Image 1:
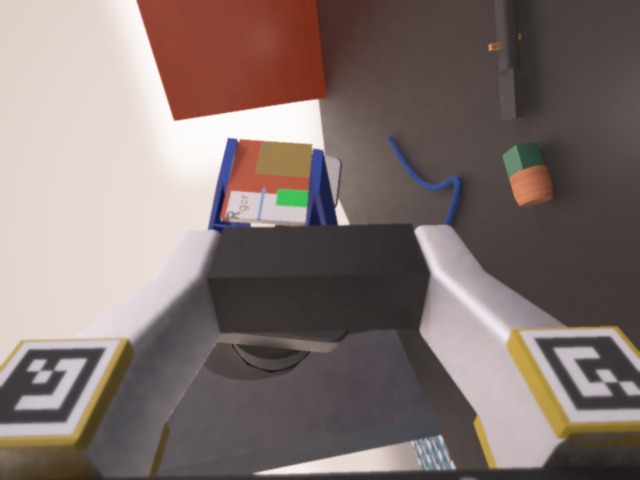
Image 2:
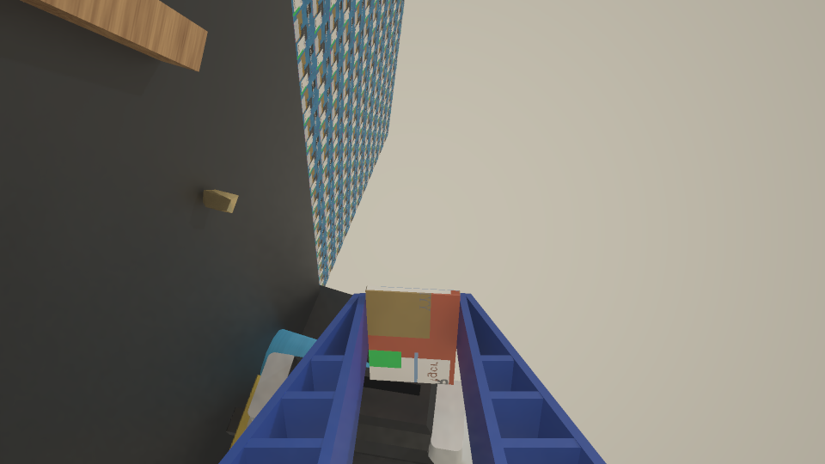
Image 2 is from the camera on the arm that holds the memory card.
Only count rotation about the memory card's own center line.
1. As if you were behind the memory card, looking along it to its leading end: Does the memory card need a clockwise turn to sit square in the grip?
No
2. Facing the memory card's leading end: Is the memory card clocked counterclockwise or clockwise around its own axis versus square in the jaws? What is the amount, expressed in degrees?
Counterclockwise, 4°
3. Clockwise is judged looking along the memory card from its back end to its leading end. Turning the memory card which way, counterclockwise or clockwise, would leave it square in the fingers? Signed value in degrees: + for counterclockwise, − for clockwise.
4
